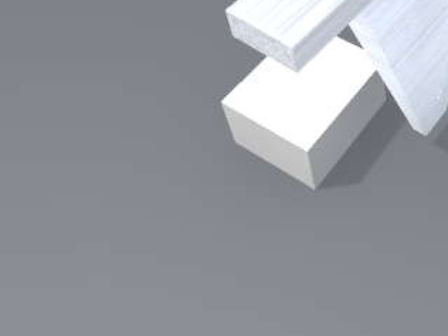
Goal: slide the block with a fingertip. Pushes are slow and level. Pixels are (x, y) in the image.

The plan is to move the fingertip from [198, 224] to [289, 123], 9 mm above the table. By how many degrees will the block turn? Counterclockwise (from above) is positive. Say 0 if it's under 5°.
0
